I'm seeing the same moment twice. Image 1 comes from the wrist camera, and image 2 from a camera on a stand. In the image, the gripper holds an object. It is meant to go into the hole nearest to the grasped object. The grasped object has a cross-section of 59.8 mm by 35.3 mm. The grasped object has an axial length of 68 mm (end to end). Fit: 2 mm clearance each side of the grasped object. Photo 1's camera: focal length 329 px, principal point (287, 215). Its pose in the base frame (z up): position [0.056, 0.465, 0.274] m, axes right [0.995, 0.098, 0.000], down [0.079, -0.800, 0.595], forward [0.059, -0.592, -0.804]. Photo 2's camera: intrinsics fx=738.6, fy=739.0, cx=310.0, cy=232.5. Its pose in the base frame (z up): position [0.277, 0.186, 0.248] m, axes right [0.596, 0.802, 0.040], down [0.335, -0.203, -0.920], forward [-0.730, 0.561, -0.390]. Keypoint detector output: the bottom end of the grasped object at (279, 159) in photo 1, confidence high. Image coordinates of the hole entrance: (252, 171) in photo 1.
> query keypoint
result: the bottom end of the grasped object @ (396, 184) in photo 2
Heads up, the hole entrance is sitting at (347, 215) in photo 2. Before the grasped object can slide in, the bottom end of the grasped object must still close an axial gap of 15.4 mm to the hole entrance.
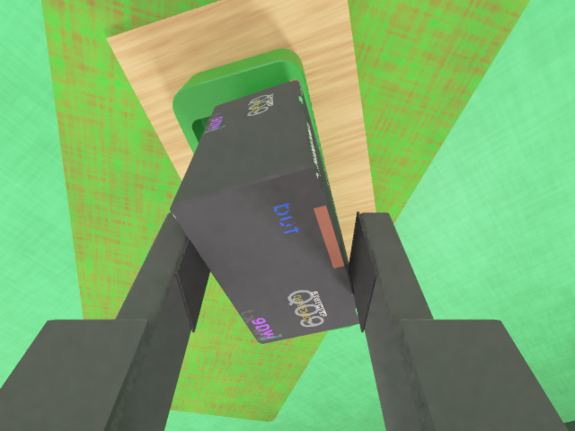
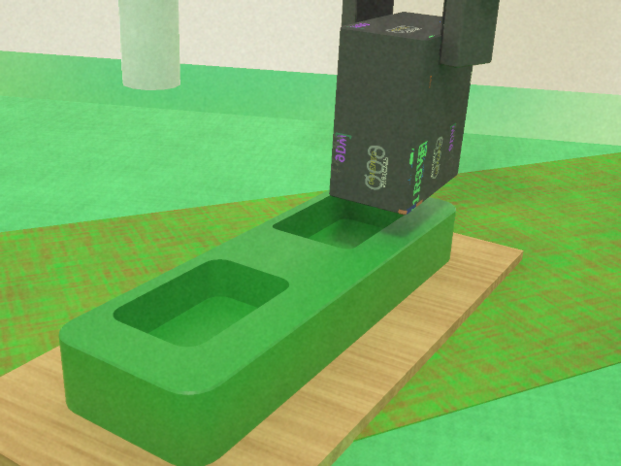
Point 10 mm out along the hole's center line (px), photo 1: (250, 182)
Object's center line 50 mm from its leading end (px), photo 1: (280, 233)
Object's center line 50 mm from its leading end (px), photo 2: (408, 68)
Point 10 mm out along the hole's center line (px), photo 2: (348, 194)
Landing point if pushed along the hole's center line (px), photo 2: (393, 217)
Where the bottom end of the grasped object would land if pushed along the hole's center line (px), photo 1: (280, 144)

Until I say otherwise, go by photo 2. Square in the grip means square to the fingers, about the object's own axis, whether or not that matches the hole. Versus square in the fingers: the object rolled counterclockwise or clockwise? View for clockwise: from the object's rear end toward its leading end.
Counterclockwise

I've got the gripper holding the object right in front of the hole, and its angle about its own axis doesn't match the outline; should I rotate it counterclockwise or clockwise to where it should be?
Rotate it 3° clockwise.

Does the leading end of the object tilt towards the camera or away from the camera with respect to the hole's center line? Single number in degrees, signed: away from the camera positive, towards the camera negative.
1

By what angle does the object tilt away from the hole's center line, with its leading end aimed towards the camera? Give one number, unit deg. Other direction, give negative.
-1
